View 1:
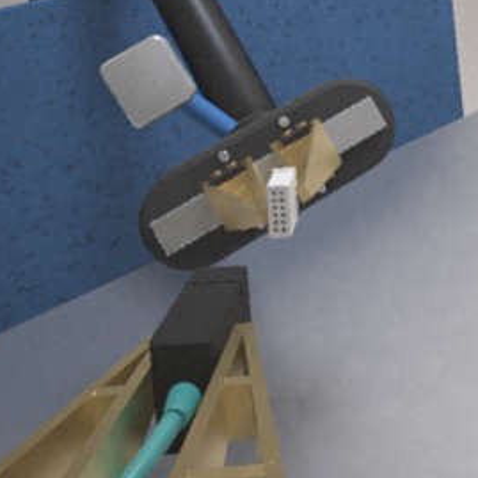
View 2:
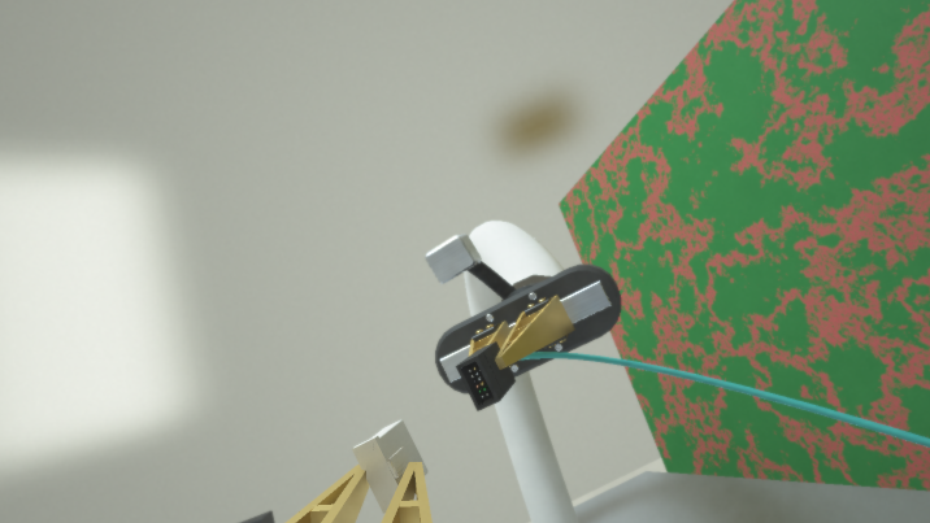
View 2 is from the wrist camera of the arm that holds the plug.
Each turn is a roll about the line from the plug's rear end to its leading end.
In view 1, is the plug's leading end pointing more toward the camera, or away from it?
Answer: toward
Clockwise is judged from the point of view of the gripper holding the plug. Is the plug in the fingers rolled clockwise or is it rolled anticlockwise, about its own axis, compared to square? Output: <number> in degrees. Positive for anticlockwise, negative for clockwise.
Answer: +26
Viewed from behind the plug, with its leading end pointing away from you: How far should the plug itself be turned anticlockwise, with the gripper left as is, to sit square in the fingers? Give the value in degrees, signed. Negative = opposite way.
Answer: -26
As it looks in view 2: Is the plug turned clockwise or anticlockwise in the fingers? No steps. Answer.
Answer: anticlockwise
